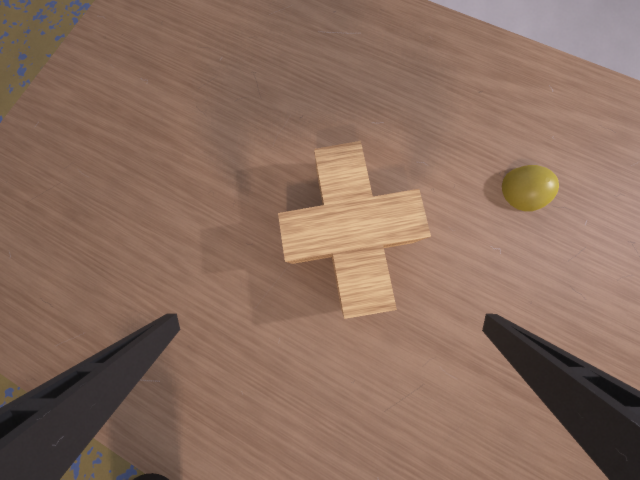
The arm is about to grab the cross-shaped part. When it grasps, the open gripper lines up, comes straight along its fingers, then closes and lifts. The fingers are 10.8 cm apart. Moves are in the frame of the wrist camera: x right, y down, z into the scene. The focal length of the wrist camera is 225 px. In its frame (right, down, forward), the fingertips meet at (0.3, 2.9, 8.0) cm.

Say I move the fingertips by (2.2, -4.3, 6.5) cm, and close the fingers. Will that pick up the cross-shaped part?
Yes.

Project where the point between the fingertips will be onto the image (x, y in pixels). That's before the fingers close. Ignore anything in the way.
(358, 217)

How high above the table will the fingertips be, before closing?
2.0 cm

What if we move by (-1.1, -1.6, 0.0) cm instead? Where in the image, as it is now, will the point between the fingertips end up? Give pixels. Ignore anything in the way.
(296, 276)

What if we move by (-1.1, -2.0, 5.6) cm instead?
(307, 254)

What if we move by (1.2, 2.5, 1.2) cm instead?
(357, 372)
